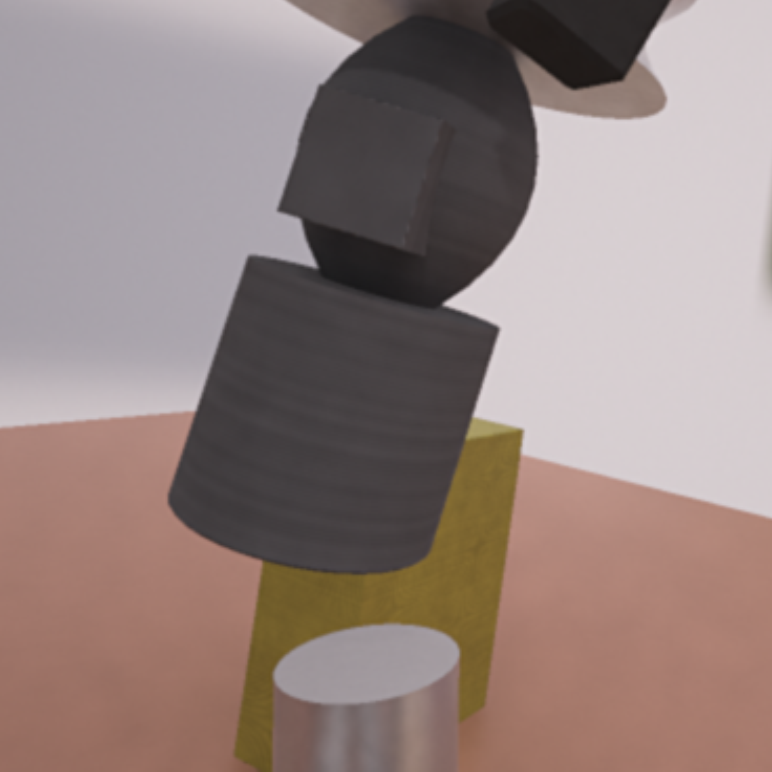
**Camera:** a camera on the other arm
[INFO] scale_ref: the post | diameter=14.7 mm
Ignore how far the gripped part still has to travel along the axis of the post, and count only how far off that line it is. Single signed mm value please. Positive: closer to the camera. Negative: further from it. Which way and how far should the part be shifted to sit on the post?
-1.4
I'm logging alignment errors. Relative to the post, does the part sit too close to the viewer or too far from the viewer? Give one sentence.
It sits too close to the viewer.
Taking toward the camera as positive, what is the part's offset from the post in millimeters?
1.4 mm
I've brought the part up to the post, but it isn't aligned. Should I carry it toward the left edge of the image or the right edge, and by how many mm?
The right edge, 5.1 mm
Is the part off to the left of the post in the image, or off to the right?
It's off to the left.
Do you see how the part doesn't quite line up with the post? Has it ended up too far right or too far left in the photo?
It's ended up too far left.
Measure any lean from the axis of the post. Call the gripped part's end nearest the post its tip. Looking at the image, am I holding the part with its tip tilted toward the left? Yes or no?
Yes
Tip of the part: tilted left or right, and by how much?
Left by 16.7°
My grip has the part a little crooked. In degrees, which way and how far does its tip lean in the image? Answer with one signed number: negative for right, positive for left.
16.7°
